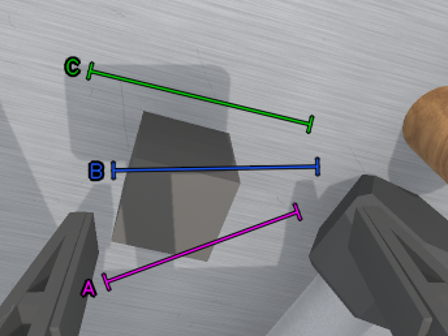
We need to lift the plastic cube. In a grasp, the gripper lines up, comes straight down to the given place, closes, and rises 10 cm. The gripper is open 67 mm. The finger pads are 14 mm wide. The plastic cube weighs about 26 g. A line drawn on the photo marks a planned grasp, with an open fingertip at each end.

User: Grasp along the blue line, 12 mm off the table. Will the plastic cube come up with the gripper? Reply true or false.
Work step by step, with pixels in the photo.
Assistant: Open fingertips: [113, 170] and [317, 166]
Way in: clear.
The fingers overlap it by 18 mm from their tips.
Width at the pads: 33 mm
Once gripped, the pads press on it about 10° from head-on.
Weight: about 26 g
Center of mass: [174, 183], 4 mm horizontally from the middle of where it's gripped
The pads can hold that.
Answer: true
